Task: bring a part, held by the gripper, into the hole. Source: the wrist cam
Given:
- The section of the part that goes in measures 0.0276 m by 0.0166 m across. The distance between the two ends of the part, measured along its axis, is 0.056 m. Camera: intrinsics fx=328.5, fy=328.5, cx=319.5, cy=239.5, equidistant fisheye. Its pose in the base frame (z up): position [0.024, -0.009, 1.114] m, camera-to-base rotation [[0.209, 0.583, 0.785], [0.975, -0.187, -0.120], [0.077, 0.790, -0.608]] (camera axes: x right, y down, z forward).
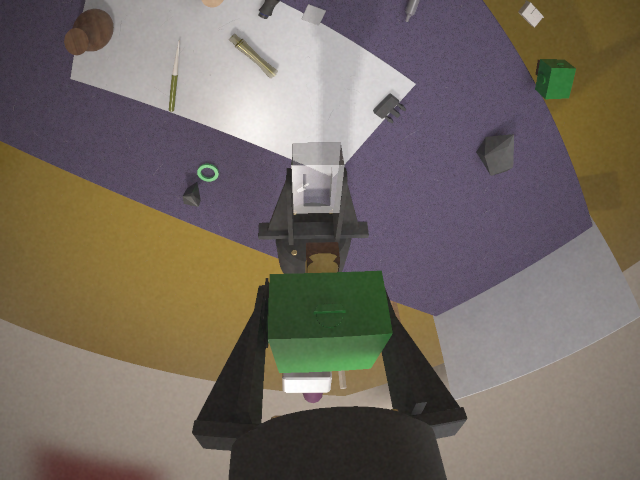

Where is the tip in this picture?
(321,256)

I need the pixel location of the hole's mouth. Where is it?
(317,190)

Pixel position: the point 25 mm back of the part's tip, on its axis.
(323,297)

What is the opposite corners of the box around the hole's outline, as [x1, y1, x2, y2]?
[303, 173, 332, 206]

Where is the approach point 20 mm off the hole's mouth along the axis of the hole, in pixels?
(318,213)

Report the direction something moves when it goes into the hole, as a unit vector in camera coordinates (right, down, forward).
[-0.04, -0.79, 0.61]

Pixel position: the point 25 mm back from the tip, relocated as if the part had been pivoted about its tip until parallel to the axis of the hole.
(323,297)

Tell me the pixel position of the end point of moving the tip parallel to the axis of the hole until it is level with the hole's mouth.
(317,189)

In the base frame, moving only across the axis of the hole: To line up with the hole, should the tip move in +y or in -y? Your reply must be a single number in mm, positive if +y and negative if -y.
0

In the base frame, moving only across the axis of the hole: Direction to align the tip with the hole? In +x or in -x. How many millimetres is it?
1 mm +x

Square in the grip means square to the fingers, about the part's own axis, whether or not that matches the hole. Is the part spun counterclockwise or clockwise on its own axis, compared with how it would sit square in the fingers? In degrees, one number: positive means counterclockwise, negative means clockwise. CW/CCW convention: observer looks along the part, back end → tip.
0

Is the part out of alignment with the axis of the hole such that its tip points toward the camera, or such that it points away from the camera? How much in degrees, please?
0 deg

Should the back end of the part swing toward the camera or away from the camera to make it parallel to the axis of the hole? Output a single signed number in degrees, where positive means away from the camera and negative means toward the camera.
0

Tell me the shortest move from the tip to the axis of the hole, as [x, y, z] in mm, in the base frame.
[0.8, -0.2, 0.0]

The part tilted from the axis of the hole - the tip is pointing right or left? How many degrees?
1 deg left

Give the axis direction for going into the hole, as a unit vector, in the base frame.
[0.01, 0.03, -1.00]
